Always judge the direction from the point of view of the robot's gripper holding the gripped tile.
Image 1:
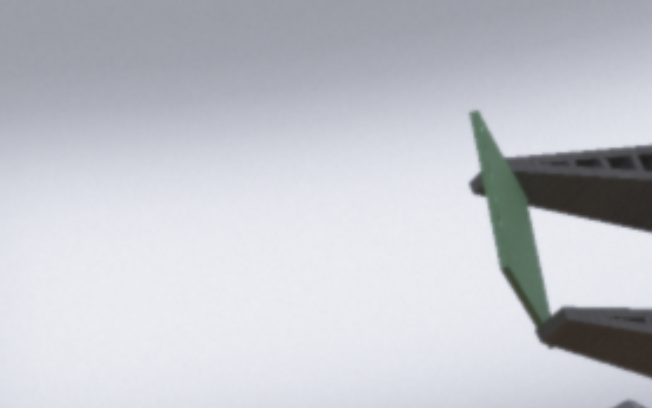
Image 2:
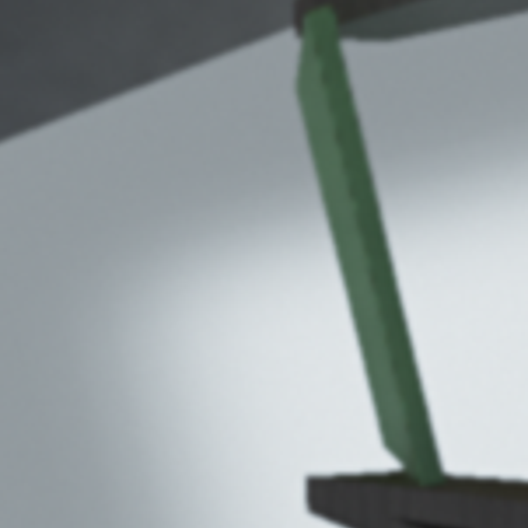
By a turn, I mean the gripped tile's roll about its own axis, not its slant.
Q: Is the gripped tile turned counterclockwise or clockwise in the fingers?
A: Counterclockwise

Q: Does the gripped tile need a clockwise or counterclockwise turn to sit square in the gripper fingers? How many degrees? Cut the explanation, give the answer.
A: Clockwise, 12°
